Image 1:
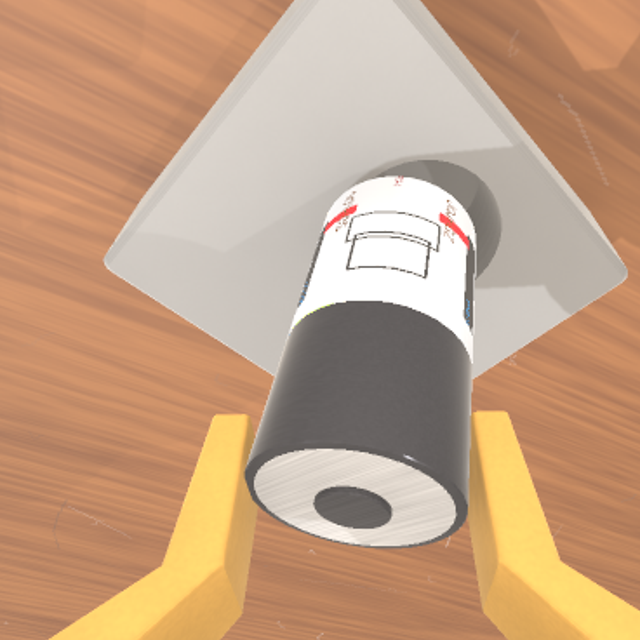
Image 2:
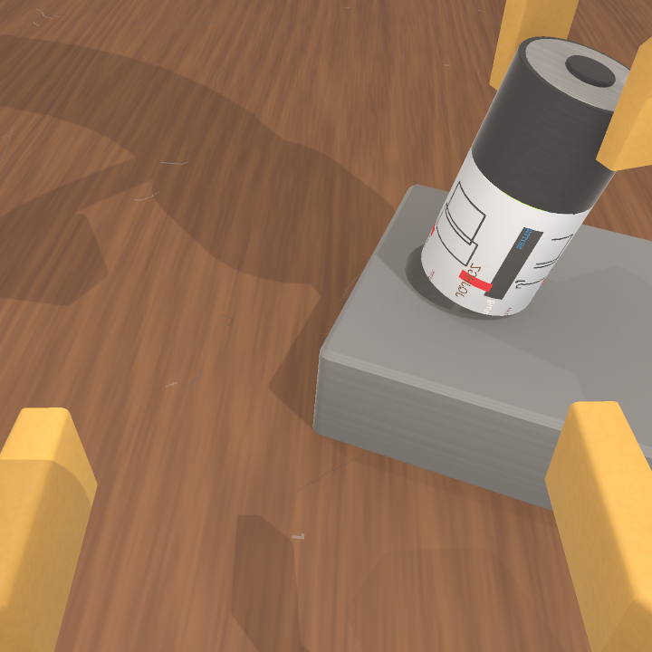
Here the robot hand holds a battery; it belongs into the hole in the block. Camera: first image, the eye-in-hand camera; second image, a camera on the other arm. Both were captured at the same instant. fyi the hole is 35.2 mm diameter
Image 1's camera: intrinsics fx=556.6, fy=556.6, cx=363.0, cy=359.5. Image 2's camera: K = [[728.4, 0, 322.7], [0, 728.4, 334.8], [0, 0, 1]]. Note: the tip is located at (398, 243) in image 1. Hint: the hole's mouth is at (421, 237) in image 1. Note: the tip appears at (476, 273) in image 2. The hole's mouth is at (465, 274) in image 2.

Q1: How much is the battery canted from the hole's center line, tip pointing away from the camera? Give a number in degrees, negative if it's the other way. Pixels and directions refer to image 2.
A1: 1
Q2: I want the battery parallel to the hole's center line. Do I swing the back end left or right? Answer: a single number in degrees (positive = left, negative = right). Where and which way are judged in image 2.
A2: 12
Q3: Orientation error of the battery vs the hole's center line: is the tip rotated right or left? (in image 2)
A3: left
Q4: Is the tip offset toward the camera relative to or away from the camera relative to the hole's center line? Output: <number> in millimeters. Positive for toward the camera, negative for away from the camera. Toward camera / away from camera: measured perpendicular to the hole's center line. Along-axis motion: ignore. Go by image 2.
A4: 4.8
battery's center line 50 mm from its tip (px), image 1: (364, 440)
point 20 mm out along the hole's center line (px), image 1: (430, 288)
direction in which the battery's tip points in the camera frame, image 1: [0.15, -0.76, 0.64]
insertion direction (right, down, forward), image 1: [-0.01, -0.67, 0.74]
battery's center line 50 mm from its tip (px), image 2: (564, 117)
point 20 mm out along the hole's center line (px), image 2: (480, 215)
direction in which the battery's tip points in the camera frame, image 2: [-0.26, 0.66, 0.71]
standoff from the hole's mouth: 4.6 mm
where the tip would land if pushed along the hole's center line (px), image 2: (473, 286)
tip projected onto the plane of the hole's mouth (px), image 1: (397, 233)
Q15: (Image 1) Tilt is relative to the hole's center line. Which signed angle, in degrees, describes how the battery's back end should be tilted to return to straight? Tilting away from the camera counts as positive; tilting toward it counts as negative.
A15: -6°
